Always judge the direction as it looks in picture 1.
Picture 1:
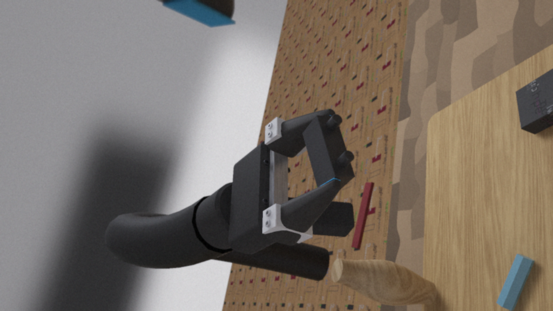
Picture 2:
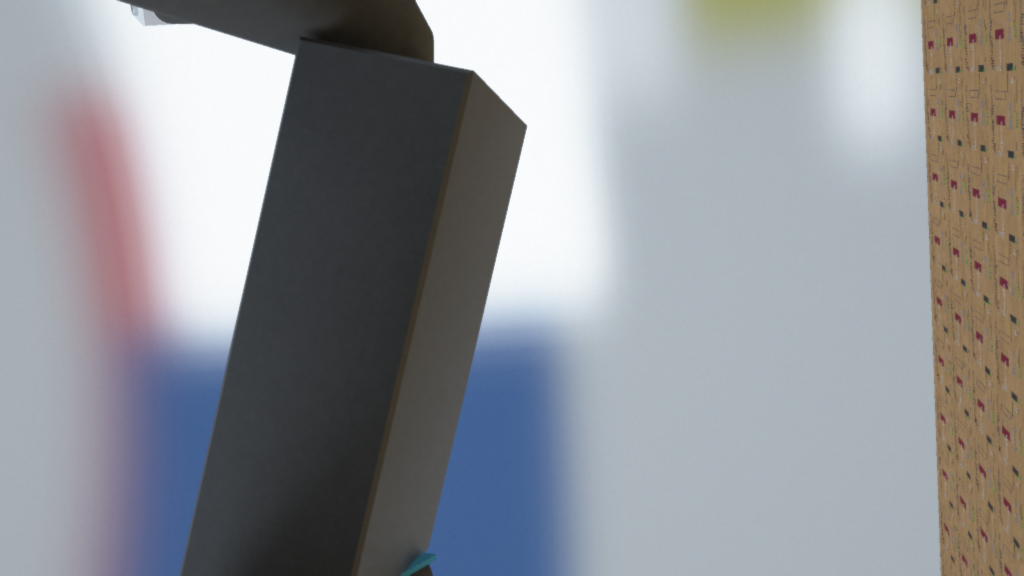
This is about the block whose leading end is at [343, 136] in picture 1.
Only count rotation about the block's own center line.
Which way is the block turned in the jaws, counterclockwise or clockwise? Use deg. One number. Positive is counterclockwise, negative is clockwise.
+14
